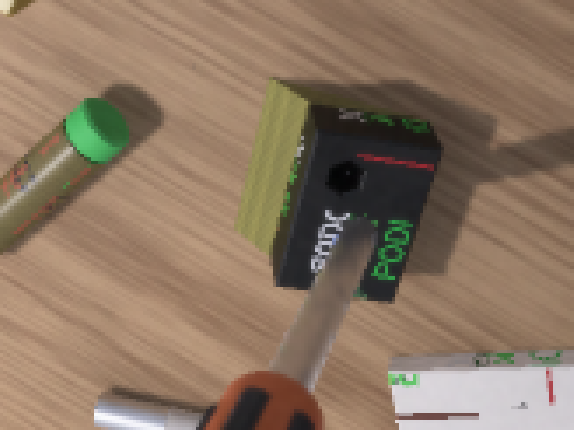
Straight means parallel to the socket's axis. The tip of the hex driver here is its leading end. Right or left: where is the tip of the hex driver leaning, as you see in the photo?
right
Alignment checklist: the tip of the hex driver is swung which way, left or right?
right
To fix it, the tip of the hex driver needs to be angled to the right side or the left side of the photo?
It needs to be angled to the left side.
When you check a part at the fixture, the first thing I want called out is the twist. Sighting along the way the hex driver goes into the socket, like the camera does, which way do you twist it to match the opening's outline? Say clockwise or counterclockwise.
clockwise
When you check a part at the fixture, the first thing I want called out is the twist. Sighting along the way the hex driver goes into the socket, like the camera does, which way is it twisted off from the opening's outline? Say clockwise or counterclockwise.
counterclockwise
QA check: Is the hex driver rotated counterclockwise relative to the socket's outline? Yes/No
Yes
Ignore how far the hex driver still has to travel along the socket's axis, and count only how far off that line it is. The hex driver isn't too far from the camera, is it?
Yes, it is.
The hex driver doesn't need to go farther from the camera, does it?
No, it doesn't.
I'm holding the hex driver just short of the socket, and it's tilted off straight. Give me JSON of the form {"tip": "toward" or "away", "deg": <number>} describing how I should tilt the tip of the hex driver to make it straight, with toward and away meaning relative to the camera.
{"tip": "toward", "deg": 15}
